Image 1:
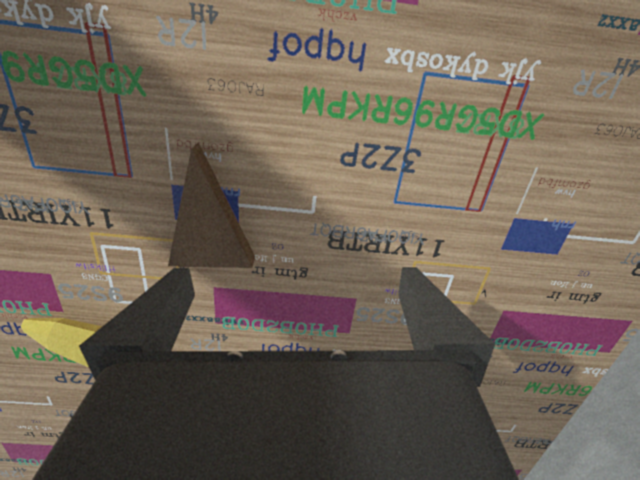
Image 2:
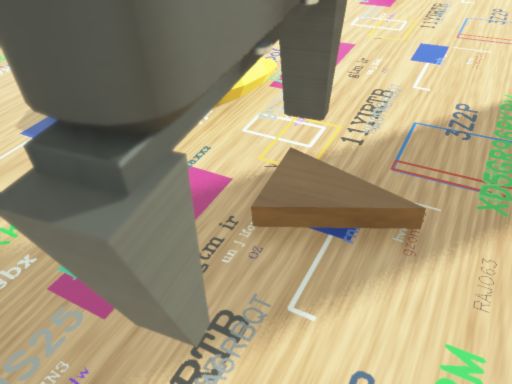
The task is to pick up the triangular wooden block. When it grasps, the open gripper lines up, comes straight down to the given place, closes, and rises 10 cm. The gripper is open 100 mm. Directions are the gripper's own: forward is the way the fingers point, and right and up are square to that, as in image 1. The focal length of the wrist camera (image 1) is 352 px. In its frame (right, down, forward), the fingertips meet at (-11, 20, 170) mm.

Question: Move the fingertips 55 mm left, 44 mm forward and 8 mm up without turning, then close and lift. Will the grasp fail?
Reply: No

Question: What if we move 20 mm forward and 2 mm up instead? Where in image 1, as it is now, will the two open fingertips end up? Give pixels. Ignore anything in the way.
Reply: (203, 254) and (393, 253)

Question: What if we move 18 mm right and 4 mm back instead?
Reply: (228, 286) and (440, 286)

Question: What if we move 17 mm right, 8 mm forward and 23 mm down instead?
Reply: (236, 306) and (423, 305)

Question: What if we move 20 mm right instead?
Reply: (234, 281) and (442, 280)
